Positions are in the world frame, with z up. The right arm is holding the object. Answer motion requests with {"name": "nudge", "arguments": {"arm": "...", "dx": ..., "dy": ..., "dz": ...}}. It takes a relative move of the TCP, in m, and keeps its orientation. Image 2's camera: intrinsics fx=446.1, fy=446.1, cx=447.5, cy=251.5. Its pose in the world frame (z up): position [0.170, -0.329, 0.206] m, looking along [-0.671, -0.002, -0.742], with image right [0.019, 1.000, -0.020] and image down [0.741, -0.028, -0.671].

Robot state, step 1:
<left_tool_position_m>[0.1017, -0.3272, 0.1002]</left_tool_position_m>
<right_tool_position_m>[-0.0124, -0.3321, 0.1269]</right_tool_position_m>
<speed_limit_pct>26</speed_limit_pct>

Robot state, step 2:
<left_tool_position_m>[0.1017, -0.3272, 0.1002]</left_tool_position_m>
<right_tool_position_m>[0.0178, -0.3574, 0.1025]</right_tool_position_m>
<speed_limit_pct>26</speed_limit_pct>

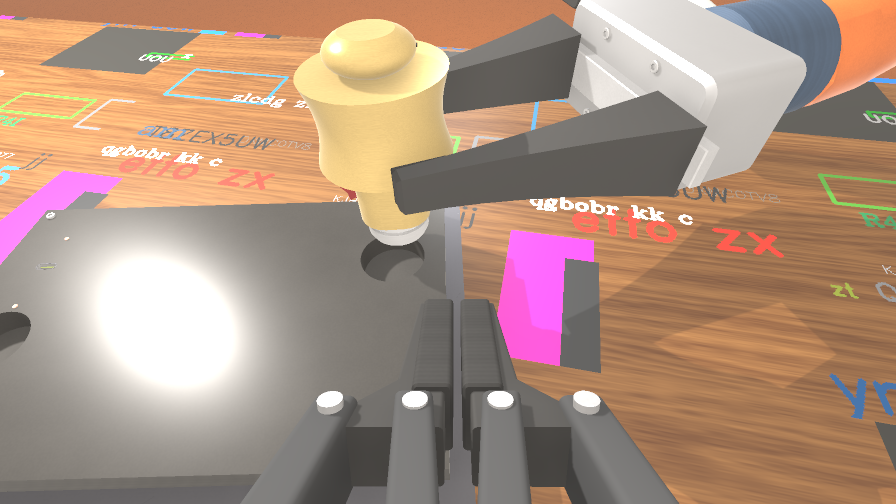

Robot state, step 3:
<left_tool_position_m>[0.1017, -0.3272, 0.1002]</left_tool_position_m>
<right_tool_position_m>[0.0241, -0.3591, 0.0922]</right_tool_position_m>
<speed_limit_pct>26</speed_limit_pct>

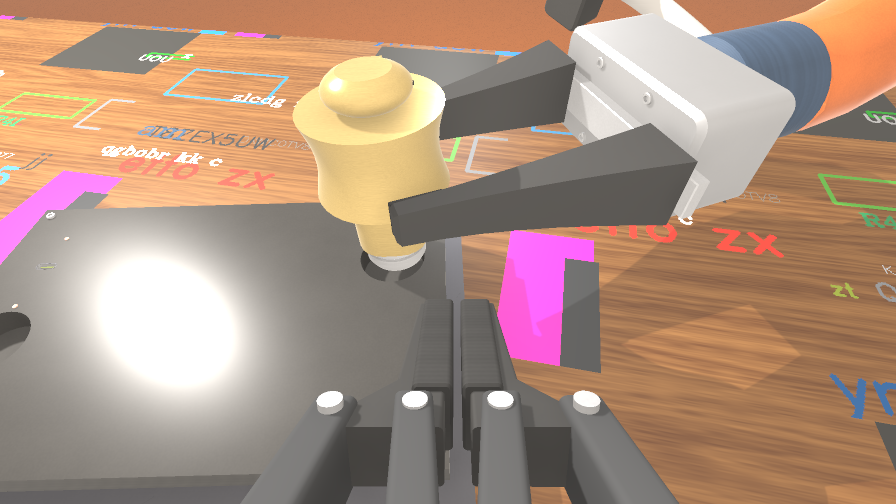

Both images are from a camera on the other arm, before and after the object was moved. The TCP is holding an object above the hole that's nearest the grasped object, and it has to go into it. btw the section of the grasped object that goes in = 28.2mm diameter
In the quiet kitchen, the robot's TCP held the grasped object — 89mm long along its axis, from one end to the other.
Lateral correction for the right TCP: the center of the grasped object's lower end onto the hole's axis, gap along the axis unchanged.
{"name": "nudge", "arguments": {"arm": "right", "dx": 0.0019, "dy": -0.0025, "dz": 0.0000}}
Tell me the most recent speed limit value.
26%
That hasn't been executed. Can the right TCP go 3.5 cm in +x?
{"name": "nudge", "arguments": {"arm": "right", "dx": 0.0350, "dy": 0.0000, "dz": 0.0000}}
